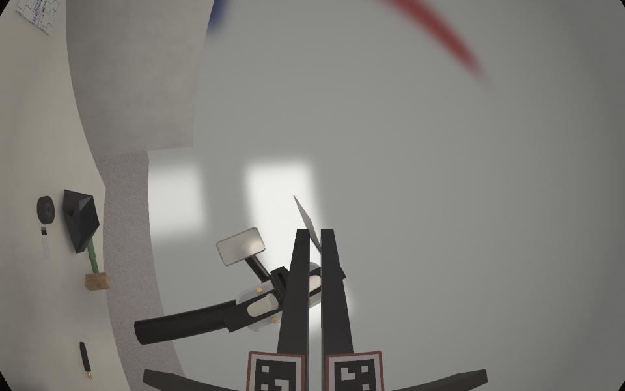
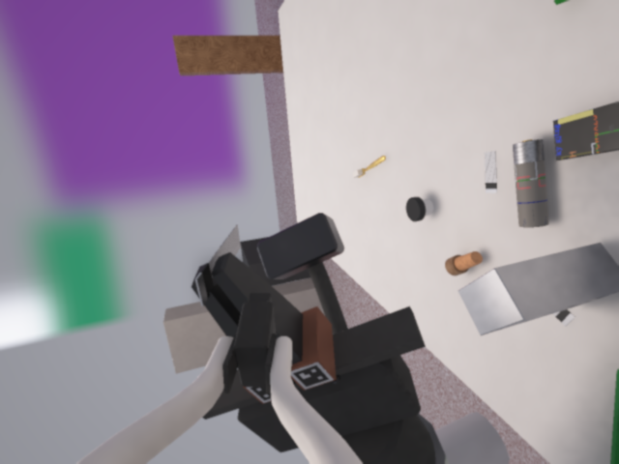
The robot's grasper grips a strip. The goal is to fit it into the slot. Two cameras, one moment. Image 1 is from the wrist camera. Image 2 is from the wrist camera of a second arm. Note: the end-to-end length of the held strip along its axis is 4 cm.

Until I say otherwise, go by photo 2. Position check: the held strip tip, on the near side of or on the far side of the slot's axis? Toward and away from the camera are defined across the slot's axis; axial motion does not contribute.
Near side

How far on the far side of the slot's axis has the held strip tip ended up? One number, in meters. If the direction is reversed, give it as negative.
-0.0012

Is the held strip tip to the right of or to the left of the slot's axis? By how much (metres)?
Left, 0.0247 m

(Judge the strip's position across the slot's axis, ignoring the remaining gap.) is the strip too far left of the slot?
yes

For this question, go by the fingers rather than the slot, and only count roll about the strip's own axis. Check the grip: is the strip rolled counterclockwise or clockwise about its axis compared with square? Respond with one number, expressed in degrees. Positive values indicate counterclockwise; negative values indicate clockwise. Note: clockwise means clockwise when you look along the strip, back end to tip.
30

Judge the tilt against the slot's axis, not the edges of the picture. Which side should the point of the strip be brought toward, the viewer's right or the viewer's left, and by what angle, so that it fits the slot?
The viewer's right, 12°
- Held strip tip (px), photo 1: [318, 250]
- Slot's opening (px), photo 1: [285, 285]
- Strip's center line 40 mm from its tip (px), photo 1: [301, 206]
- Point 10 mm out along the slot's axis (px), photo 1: [282, 276]
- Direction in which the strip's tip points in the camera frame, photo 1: [0.17, 0.61, 0.77]
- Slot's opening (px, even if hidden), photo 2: [262, 311]
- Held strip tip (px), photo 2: [199, 293]
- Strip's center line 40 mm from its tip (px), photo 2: [238, 236]
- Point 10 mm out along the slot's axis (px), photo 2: [265, 292]
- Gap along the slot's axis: 0.0016 m
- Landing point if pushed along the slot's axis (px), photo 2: [198, 296]
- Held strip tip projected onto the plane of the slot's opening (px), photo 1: [318, 252]
